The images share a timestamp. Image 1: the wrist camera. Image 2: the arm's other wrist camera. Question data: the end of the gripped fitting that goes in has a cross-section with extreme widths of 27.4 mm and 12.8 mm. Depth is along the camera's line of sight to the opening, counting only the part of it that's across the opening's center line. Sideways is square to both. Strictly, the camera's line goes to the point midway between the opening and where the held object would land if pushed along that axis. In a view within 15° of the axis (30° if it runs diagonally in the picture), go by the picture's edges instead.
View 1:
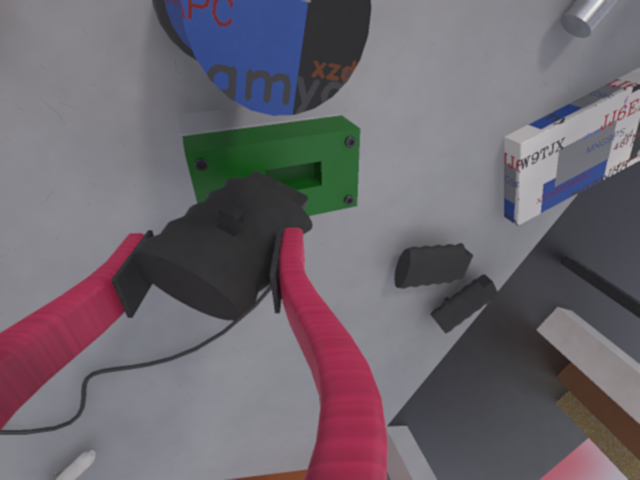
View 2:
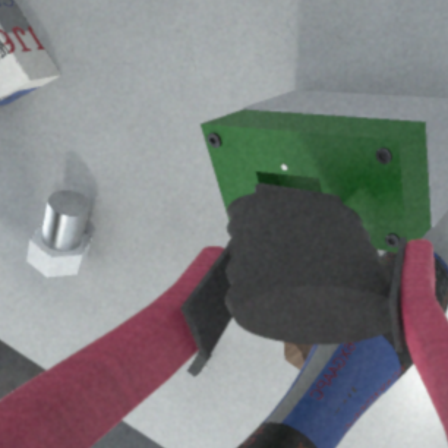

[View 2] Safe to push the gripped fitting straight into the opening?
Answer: Not yet. Tilt the gripped fitting's back end 21 degrees up in the image and 36 degrees away from the camera, pivoting on its leading end. Roll it 20 degrees counterclockwise, as seen from its back end. Move the gripped fitting 4.8 mm up in the image and 9.3 mm away from the camera. Then guide it straight in.

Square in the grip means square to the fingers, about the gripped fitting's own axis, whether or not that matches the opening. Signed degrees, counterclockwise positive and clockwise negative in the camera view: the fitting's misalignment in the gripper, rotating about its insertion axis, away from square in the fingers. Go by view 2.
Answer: -20°

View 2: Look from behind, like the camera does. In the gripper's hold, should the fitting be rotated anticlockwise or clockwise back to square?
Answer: It should be rotated anticlockwise by 20 degrees.
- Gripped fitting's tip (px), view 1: x=280, y=193
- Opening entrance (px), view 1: x=294, y=178
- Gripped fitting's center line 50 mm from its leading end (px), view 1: x=216, y=255
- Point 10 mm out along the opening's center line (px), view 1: x=300, y=187
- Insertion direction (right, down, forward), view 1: [-0.34, -0.54, 0.77]
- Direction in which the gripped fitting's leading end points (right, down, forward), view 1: [0.35, -0.53, 0.77]
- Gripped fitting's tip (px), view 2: x=295, y=204
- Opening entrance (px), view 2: x=290, y=191
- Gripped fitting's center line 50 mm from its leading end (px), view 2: x=315, y=278
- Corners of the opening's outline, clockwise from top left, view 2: x=255, y=170, x=319, y=178, x=325, y=211, x=263, y=203
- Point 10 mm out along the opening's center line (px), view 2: x=273, y=201
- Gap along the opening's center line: 11.4 mm
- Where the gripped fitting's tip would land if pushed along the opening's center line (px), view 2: x=313, y=192
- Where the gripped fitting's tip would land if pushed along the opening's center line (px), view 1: x=274, y=183
